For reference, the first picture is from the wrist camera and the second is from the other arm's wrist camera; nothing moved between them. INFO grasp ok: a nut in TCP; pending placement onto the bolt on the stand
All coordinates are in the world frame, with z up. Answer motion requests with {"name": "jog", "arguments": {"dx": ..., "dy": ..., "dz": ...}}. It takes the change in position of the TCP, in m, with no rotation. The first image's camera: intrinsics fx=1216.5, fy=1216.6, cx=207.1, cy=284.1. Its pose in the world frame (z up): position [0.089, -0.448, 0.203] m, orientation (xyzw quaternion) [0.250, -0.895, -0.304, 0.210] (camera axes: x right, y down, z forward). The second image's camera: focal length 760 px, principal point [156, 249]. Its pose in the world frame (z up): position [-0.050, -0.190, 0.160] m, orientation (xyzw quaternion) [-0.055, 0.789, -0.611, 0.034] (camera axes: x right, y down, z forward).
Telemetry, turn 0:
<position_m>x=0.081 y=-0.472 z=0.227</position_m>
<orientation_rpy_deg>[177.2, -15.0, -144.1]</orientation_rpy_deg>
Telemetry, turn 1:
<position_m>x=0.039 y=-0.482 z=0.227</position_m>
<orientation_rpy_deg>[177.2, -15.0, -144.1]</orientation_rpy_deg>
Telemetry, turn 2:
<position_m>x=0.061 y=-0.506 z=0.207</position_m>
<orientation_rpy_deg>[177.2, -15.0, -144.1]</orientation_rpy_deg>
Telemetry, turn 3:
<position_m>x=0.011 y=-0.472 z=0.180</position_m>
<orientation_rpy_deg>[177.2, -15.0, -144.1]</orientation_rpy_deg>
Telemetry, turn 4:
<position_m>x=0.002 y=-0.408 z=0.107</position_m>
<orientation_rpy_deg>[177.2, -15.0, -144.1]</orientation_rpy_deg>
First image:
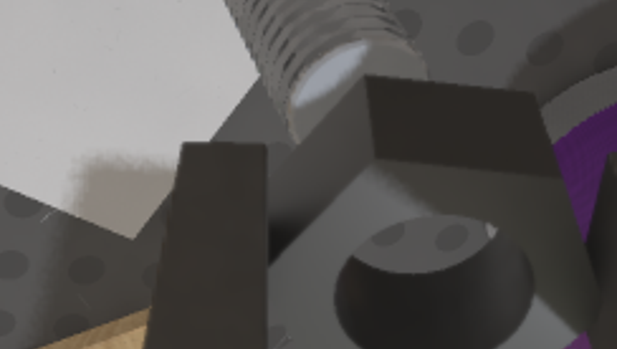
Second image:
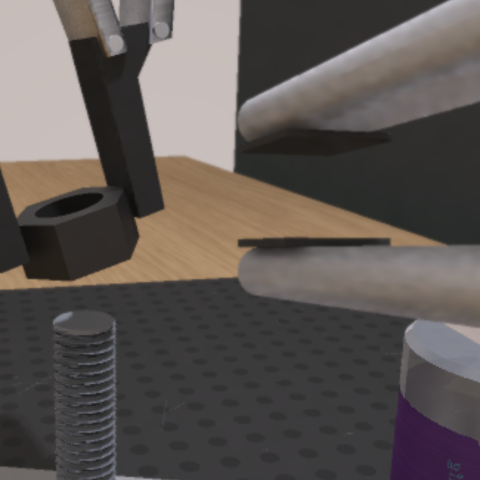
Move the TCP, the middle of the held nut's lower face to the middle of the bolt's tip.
{"name": "jog", "arguments": {"dx": 0.000, "dy": 0.000, "dz": -0.020}}

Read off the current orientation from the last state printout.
[177.2, -15.0, -144.1]
